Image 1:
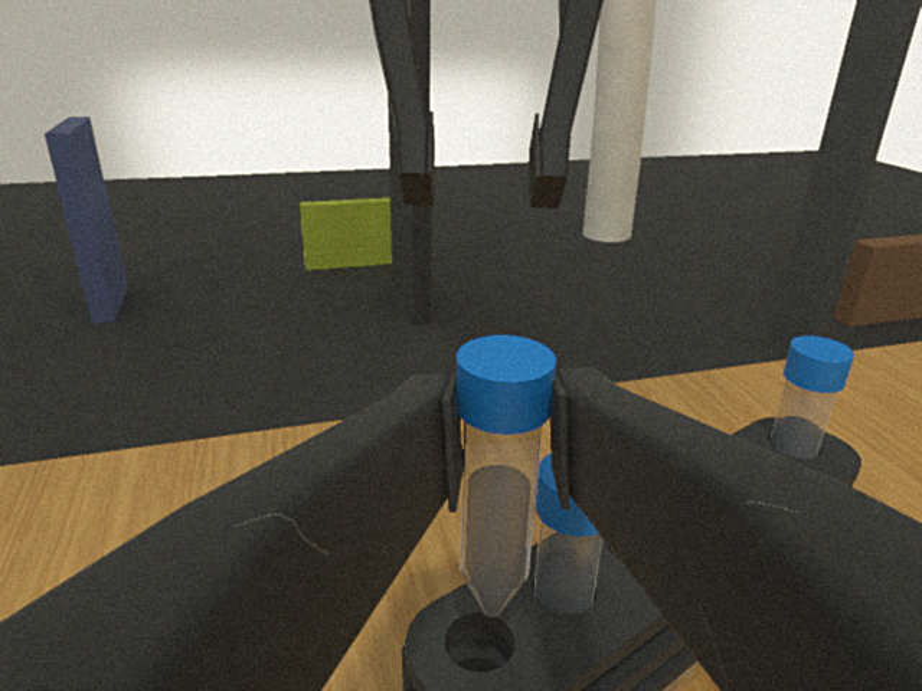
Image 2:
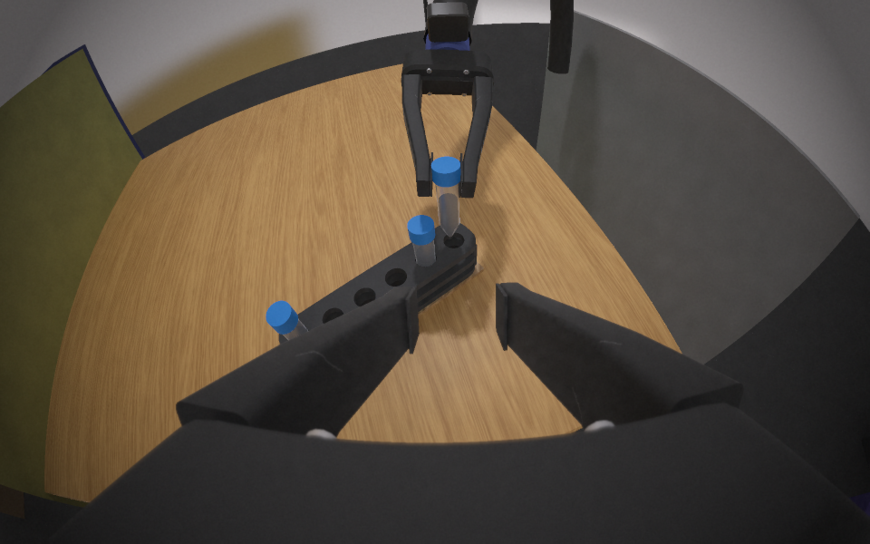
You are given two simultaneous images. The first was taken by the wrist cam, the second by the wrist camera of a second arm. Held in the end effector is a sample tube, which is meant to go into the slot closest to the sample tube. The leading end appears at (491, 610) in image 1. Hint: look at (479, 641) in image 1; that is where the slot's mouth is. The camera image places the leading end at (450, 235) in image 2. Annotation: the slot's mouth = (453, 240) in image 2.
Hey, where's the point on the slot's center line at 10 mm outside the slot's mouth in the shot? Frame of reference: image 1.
(480, 614)
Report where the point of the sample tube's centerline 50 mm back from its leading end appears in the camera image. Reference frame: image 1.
(500, 457)
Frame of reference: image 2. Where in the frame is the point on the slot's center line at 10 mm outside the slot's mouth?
(453, 232)
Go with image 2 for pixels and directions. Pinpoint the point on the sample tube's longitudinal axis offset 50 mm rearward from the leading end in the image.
(447, 192)
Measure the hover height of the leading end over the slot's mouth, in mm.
9 mm
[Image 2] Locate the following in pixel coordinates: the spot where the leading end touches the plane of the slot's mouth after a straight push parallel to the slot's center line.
(450, 242)
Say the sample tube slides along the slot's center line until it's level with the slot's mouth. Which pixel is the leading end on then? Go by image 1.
(490, 635)
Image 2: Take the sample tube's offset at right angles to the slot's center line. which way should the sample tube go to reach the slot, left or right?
right
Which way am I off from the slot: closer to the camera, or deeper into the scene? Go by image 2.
Closer to the camera.
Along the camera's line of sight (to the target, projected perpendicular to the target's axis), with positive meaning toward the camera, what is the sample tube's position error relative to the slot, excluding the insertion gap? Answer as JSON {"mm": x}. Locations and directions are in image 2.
{"mm": 2}
